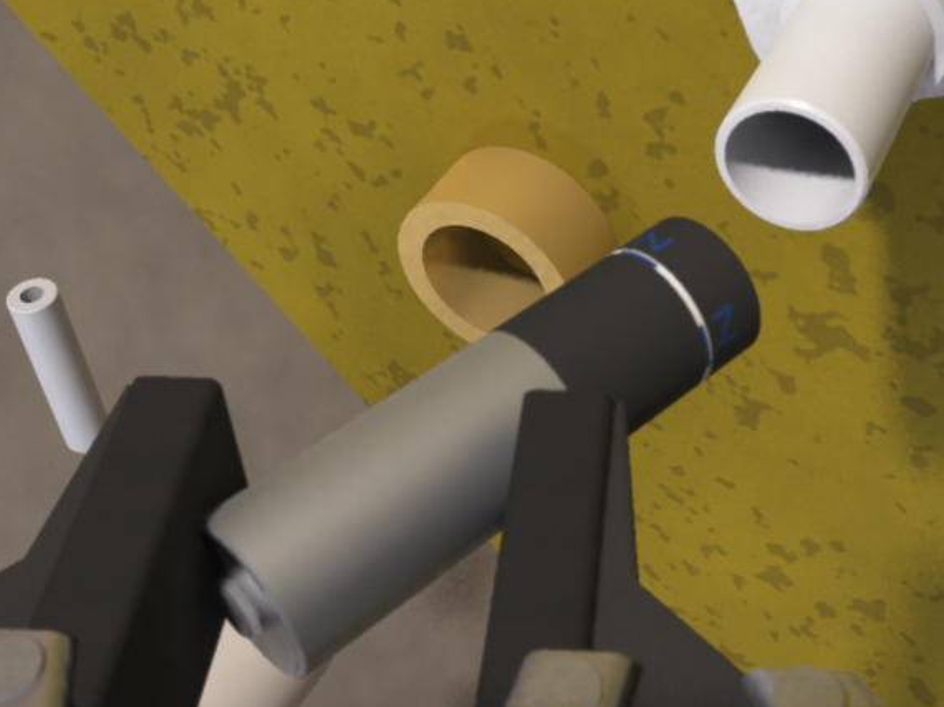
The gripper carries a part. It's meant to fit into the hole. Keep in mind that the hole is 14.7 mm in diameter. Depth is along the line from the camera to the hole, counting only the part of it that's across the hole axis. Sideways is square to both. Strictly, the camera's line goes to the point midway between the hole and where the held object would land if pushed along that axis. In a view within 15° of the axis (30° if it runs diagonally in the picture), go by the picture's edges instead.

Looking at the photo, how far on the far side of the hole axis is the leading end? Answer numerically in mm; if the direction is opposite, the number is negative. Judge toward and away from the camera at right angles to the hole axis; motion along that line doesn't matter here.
-4.4
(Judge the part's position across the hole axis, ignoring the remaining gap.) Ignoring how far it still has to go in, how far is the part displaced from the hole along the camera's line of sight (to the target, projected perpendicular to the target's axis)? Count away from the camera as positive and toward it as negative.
-4.4 mm
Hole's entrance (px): (789, 168)
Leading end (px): (707, 282)
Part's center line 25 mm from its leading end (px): (500, 425)
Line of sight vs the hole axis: 41°
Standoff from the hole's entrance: 24.9 mm
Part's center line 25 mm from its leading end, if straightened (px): (596, 475)
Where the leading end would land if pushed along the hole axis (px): (792, 133)
